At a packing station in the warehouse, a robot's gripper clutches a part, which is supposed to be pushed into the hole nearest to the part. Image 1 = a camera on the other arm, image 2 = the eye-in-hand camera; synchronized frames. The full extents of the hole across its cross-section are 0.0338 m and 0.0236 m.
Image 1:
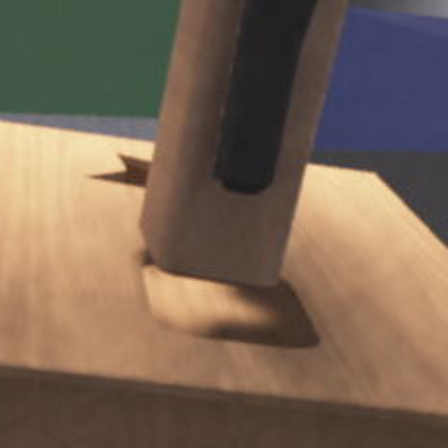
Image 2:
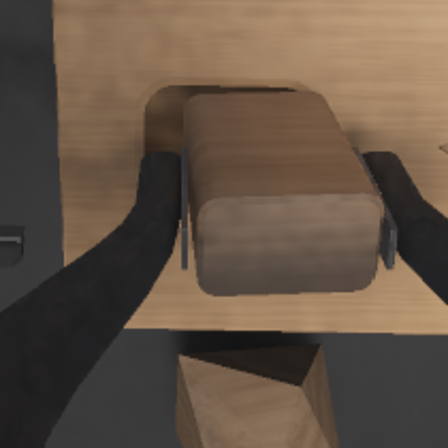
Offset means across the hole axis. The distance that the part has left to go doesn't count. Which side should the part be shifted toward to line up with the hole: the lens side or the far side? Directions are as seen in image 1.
the lens side
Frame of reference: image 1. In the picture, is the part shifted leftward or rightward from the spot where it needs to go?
It's shifted leftward.
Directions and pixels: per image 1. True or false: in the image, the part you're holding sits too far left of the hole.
True
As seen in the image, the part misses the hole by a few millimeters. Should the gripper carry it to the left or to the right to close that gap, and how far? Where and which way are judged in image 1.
To the right, 4.5 mm
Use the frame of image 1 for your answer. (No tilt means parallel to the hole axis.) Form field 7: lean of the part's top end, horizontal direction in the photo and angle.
Right, 2°
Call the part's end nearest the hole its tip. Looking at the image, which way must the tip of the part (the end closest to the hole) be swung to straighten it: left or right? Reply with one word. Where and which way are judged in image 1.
right
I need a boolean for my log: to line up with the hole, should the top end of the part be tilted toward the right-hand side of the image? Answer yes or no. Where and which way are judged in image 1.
no
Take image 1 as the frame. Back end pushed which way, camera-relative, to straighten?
Toward the camera.
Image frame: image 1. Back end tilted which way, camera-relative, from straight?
Away from the camera.
